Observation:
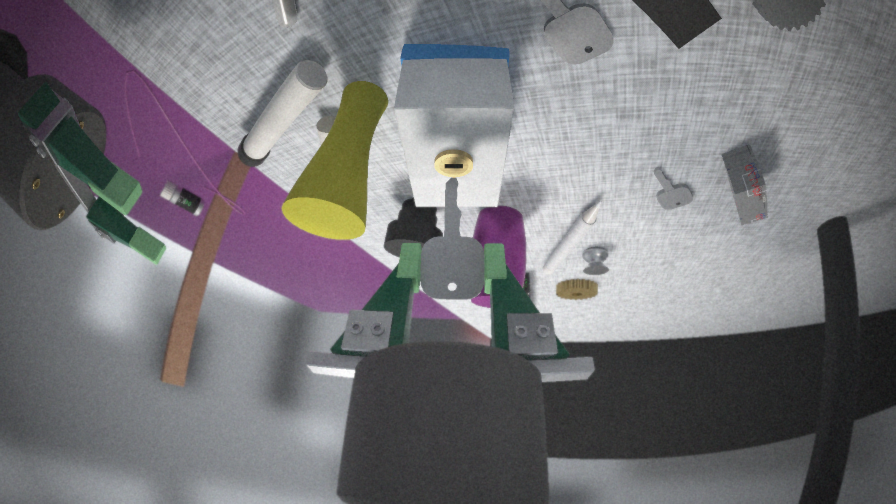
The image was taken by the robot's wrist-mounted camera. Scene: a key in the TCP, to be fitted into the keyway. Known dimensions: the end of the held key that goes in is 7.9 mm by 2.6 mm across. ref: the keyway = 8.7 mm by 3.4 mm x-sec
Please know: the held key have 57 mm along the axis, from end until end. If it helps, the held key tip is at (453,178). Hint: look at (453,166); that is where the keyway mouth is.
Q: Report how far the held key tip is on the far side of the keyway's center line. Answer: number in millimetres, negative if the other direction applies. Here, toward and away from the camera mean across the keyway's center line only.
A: +4.5

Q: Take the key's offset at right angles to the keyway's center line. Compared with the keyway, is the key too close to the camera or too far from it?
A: Too far

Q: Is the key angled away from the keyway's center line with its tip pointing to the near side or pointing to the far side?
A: Near side

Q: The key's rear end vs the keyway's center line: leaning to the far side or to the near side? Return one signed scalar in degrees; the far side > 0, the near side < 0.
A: +9.0

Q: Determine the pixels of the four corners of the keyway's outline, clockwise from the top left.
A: (444,163), (462,163), (462,168), (444,168)

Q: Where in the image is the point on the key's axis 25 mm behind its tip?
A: (453,228)

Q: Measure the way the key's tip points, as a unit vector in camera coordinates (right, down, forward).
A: [0.02, -0.97, 0.24]

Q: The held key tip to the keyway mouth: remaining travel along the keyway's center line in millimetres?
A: 4.3 mm

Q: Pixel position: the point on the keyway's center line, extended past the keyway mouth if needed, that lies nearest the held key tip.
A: (453,173)

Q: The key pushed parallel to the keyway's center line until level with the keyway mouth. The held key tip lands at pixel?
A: (454,171)

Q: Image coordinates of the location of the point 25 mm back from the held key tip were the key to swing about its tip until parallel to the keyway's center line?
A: (453,224)

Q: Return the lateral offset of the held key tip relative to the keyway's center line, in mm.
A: 4.5 mm
